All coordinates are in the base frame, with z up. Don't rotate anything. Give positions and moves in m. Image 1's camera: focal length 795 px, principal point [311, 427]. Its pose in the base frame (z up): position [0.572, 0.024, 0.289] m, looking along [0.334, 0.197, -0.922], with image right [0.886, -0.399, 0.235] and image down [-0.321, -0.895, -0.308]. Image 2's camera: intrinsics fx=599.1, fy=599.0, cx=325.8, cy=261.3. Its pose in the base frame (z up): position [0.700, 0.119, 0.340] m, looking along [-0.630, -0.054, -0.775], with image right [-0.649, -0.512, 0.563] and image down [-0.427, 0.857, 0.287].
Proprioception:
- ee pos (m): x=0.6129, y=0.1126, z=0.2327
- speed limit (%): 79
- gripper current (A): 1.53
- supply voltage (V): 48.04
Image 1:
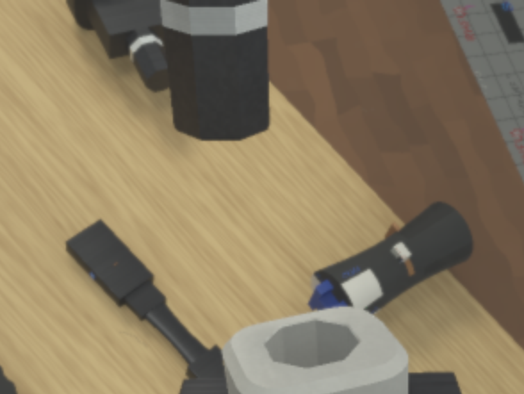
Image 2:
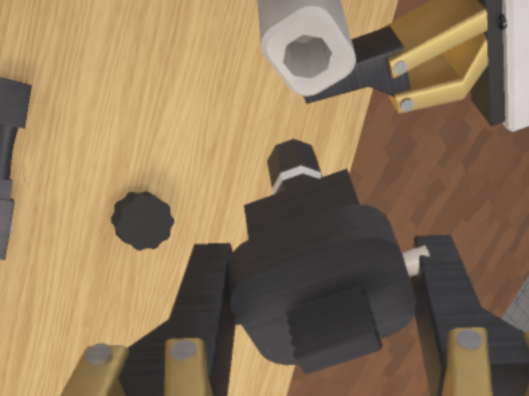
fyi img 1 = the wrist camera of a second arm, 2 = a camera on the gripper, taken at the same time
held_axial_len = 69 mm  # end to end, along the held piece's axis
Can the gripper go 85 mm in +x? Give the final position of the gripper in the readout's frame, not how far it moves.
x=0.6979, y=0.1126, z=0.2327
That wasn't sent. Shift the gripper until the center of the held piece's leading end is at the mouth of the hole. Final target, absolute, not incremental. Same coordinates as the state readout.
x=0.6175, y=0.0826, z=0.2178
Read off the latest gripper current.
1.53 A
